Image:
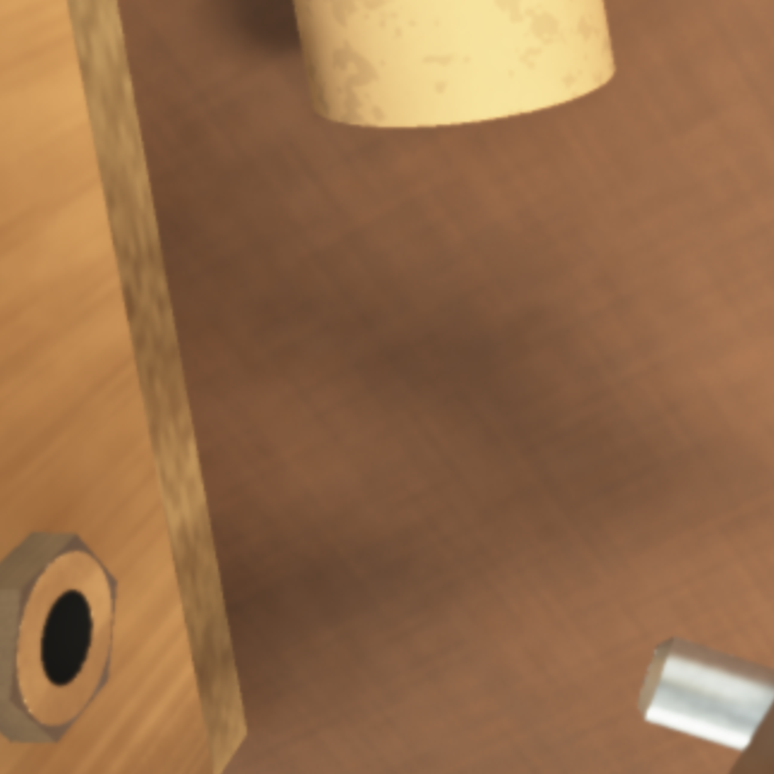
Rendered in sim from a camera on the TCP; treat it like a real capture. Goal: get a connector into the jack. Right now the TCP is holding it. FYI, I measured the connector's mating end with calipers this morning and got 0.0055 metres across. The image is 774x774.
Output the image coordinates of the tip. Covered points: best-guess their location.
[647, 673]
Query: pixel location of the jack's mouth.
[66, 637]
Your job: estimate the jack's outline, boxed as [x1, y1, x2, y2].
[39, 589, 92, 686]
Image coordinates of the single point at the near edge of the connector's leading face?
[647, 675]
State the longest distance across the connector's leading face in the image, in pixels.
63
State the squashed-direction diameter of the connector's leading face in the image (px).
2
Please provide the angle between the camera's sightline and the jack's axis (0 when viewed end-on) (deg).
62
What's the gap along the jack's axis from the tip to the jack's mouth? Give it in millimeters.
36.7 mm
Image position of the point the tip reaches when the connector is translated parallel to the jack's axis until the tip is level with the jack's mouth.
[69, 657]
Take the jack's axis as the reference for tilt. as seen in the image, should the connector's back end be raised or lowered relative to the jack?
it should be raised.
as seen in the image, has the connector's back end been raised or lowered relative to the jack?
it's been lowered.
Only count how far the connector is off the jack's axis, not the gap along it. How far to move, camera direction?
0.7 mm toward the camera.
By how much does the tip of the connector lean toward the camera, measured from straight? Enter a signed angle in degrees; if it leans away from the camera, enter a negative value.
12°
